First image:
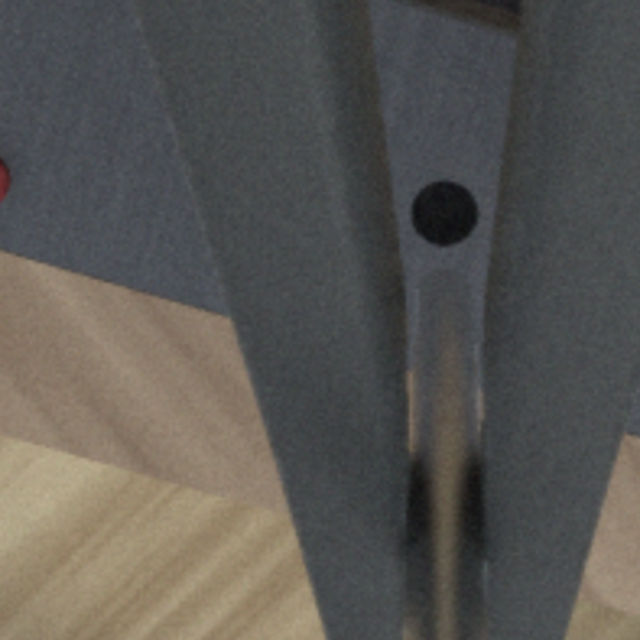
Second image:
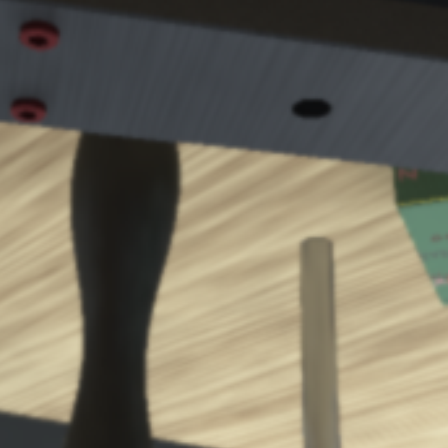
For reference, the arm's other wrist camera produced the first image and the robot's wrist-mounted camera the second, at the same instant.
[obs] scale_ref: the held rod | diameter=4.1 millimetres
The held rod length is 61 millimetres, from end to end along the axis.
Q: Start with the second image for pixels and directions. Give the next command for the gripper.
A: It's lined up and straight, so slide it straight in.
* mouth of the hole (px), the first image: (444, 213)
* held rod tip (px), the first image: (445, 294)
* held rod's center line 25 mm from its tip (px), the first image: (445, 424)
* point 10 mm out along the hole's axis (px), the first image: (444, 252)
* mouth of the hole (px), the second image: (311, 108)
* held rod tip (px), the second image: (316, 242)
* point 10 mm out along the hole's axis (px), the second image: (313, 178)
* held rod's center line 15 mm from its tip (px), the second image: (319, 365)
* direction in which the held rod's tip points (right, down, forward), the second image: [-0.03, -0.86, 0.51]
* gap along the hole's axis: 18.2 mm
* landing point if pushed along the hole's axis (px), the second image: (311, 110)
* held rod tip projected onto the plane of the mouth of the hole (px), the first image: (444, 219)
